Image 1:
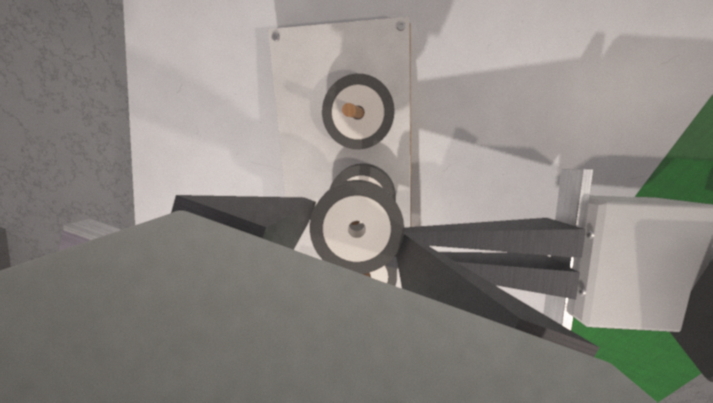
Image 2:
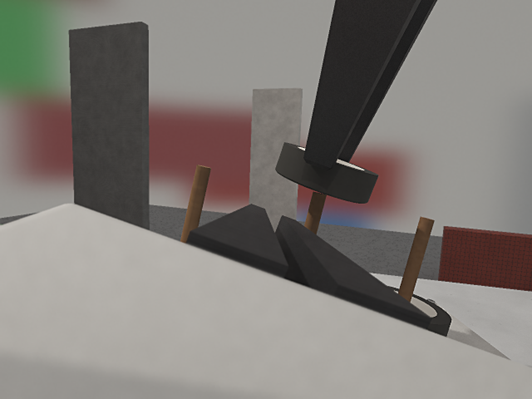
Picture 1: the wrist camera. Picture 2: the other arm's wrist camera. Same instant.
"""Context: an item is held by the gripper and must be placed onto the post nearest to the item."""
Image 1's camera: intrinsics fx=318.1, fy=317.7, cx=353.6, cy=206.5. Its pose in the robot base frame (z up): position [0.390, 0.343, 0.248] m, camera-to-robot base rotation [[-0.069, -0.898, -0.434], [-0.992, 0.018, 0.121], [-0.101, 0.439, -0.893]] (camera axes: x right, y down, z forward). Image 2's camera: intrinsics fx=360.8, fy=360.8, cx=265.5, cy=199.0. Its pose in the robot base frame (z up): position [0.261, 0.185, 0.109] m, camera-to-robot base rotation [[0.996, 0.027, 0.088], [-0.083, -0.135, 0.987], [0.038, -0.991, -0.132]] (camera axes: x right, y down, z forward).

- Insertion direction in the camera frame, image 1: [0.11, -0.26, 0.96]
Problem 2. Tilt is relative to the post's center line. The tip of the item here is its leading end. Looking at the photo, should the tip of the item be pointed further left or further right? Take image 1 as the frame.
It should be pointed further right.
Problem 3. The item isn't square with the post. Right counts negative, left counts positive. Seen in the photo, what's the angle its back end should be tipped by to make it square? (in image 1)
4°
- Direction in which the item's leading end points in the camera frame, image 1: [0.01, -0.17, 0.98]
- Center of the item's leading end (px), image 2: (320, 185)
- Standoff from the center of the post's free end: 4.0 mm
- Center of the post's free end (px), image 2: (319, 193)
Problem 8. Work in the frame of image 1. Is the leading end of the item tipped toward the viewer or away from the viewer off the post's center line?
Away
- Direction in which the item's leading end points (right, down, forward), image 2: [-0.32, 0.93, 0.21]
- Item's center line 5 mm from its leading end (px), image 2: (324, 176)
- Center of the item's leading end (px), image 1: (356, 223)
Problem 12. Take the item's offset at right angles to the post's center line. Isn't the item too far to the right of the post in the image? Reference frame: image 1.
Yes
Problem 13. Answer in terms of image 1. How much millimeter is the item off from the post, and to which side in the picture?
2.1 mm to the right
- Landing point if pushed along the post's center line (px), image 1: (357, 220)
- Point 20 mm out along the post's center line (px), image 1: (349, 230)
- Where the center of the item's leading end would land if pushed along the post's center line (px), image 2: (318, 193)
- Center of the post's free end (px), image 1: (354, 219)
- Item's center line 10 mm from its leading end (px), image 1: (356, 227)
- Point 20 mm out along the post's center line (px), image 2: (329, 155)
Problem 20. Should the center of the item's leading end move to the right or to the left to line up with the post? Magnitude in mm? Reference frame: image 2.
0.6 mm right
